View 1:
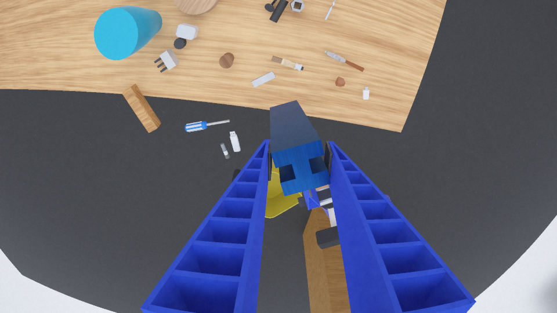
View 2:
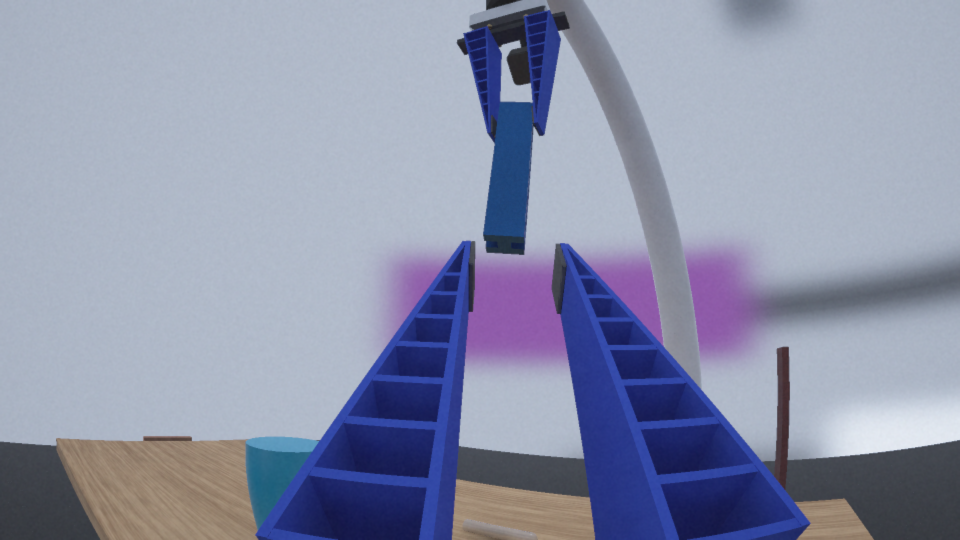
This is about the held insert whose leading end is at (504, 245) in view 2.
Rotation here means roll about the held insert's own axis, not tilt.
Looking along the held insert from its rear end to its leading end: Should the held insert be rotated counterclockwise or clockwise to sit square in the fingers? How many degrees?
clockwise, 17°
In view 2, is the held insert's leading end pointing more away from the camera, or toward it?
toward
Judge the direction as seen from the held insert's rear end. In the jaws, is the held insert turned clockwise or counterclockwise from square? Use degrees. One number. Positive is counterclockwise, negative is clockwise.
17
